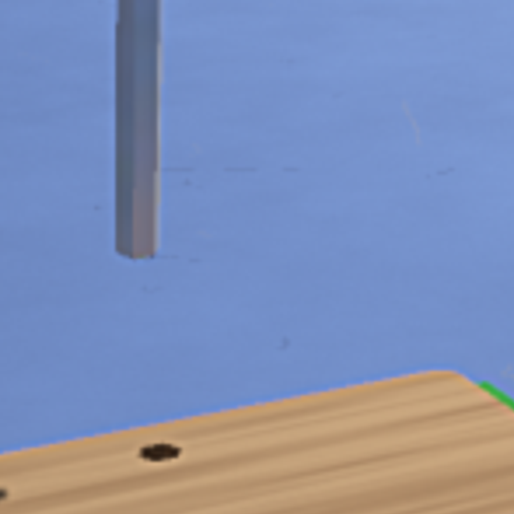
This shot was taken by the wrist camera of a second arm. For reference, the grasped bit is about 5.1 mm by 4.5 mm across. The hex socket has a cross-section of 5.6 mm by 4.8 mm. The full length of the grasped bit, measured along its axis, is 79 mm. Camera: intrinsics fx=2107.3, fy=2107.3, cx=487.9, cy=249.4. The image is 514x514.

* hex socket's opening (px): (159, 452)
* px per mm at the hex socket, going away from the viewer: 3.4
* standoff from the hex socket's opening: 25.0 mm
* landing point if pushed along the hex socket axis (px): (149, 457)
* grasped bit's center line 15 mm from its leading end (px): (138, 127)
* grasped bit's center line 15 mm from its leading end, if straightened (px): (130, 120)
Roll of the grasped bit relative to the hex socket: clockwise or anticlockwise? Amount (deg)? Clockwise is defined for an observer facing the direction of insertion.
Can't tell exactly from this view: probably between 22 deg clockwise and 13 deg anticlockwise. I'd look again from closer, or from another side.
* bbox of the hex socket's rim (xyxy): [136, 443, 181, 461]
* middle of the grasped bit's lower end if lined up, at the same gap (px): (147, 246)
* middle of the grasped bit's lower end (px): (137, 250)
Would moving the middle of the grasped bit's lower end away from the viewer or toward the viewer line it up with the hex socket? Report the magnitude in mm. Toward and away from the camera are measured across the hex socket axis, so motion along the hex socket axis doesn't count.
1.2 mm away
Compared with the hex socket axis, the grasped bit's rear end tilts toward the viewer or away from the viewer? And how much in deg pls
10 deg toward
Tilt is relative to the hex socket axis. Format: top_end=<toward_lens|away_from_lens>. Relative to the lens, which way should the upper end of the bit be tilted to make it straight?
top_end=away_from_lens
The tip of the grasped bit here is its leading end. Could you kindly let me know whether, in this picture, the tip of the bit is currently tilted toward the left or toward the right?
The tip is tilted toward the left.
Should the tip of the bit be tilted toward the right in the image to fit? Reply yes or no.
yes
